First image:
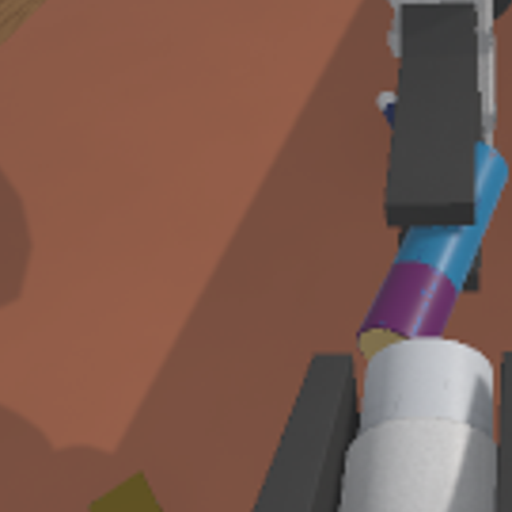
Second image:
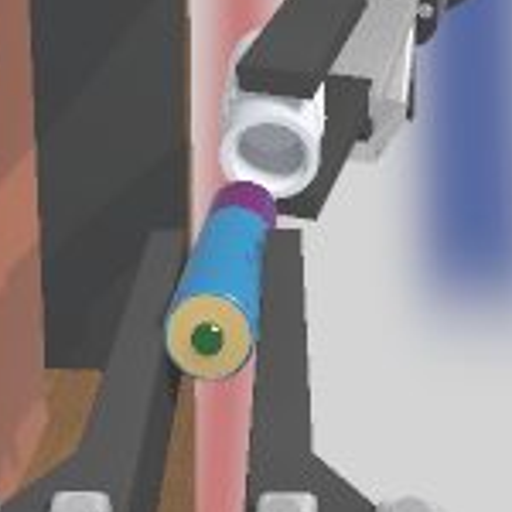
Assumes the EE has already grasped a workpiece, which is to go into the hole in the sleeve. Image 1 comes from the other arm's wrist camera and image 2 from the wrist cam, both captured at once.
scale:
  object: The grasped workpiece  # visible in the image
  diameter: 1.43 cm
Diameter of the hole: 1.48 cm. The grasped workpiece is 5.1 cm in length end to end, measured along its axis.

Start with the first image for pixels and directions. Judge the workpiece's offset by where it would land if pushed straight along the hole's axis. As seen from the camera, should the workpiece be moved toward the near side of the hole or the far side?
near

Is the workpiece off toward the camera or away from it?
away

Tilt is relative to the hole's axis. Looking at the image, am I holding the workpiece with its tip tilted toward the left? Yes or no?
Yes

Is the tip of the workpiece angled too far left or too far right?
Too far left

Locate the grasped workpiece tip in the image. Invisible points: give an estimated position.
(391, 353)

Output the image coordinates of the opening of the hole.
(429, 376)

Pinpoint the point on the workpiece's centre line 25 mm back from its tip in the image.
(439, 249)

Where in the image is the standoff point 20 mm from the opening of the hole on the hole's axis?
(434, 279)

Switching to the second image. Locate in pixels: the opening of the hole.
(269, 157)

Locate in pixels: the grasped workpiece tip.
(244, 212)

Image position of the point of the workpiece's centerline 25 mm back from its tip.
(229, 264)

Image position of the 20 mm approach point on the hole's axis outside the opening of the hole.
(264, 219)

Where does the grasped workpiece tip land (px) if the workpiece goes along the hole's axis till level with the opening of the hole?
(246, 188)

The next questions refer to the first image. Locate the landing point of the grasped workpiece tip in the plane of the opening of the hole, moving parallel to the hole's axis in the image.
(387, 395)
